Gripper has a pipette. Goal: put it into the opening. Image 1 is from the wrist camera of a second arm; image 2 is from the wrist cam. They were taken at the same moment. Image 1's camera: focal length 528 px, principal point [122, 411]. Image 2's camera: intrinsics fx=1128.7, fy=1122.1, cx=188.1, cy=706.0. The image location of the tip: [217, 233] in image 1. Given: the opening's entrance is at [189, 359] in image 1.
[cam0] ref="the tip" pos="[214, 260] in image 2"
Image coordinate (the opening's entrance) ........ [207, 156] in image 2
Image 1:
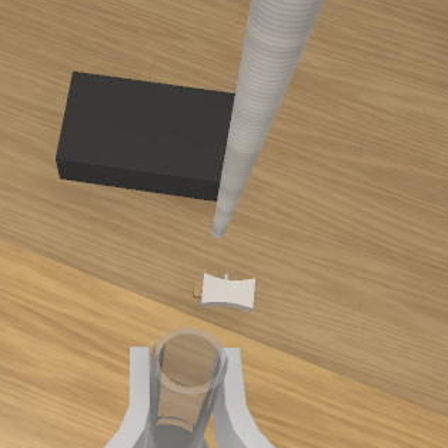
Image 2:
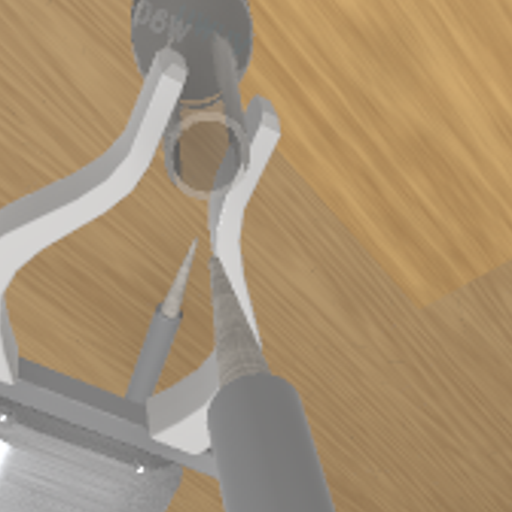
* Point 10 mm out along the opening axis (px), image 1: [195, 334]
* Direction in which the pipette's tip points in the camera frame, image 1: [-0.06, 0.44, 0.90]
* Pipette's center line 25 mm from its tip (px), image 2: [233, 336]
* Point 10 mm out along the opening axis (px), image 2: [210, 178]
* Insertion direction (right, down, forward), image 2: [-0.04, -0.74, 0.67]
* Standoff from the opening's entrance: 39.9 mm
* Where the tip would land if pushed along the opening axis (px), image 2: [202, 163]
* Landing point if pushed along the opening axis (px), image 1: [188, 366]
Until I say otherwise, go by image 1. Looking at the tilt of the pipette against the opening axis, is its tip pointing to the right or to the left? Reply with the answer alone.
Left
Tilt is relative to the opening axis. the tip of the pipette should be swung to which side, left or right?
right
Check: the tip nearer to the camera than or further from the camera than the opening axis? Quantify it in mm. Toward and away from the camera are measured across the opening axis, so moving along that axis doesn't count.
1.5 mm nearer
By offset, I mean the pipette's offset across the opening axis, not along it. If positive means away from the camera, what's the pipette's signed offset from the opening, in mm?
-1.5 mm
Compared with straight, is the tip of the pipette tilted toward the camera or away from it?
The tip is tilted 2° toward the camera.
